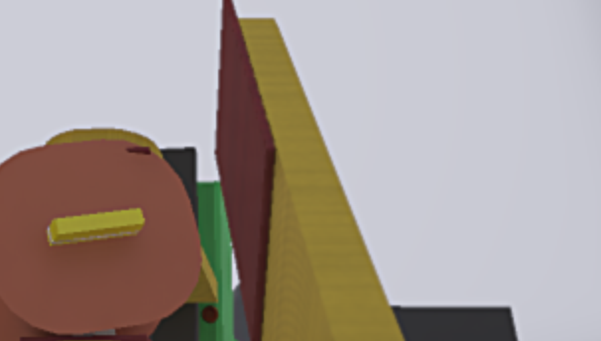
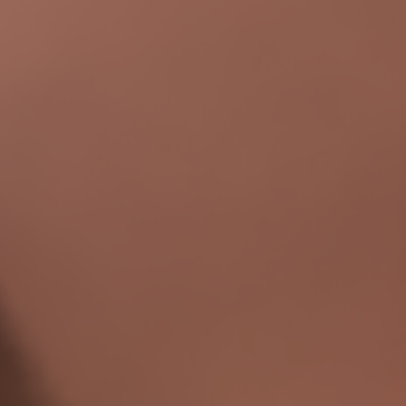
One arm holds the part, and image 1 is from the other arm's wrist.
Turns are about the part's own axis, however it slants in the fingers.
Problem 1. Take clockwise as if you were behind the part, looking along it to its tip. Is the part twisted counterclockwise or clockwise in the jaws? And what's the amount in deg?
Clockwise, 14°
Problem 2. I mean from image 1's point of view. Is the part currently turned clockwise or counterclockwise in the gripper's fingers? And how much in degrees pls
Counterclockwise, 14°
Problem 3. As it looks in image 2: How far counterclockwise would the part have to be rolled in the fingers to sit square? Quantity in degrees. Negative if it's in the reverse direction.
+14
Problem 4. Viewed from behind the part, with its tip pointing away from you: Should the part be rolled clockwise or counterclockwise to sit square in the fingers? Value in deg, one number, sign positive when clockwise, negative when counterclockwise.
-14
